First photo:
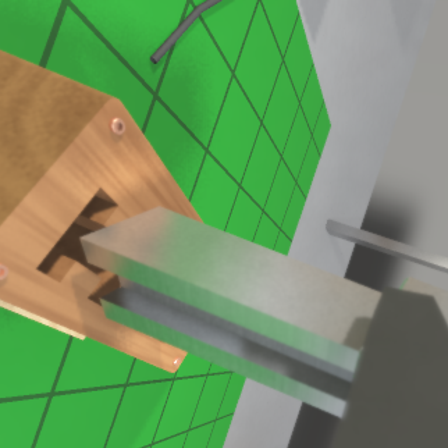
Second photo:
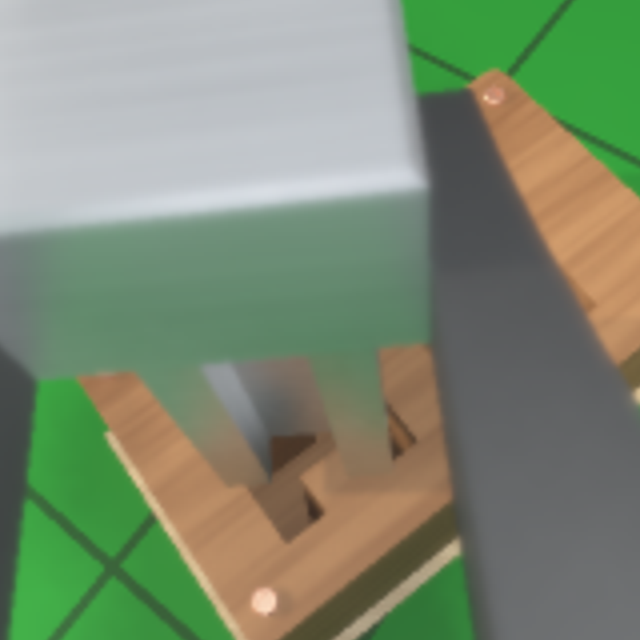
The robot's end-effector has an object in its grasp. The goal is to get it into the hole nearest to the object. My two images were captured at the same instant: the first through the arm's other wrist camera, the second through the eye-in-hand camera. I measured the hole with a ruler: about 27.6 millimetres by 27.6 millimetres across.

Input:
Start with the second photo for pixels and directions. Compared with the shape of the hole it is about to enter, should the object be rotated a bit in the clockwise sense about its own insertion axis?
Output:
No
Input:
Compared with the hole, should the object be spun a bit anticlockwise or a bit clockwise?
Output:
anticlockwise
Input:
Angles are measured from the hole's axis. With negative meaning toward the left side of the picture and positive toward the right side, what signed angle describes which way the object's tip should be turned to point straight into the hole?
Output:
-3°
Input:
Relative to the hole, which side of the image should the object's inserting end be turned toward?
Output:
Left
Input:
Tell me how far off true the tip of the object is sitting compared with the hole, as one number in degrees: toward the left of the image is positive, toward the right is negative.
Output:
-3°
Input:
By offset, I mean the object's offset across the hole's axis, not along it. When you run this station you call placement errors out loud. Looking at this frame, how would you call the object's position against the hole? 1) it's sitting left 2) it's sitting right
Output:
2
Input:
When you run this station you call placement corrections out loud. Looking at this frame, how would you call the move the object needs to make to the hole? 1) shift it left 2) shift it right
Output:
1
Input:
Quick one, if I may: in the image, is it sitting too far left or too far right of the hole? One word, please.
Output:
right
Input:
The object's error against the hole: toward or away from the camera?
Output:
Away
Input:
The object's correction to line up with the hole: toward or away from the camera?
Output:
Toward
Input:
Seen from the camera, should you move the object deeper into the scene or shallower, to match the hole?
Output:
Shallower
